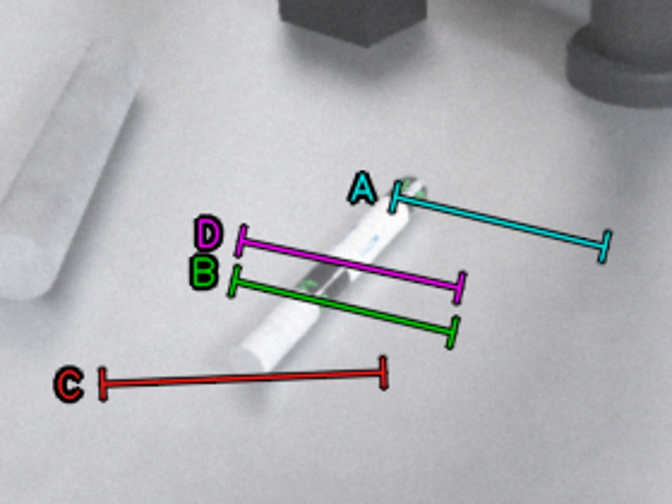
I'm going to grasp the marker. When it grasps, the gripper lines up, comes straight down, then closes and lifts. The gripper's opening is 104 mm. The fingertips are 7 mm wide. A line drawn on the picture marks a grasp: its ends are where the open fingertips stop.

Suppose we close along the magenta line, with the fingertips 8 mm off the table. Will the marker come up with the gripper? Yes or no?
Yes
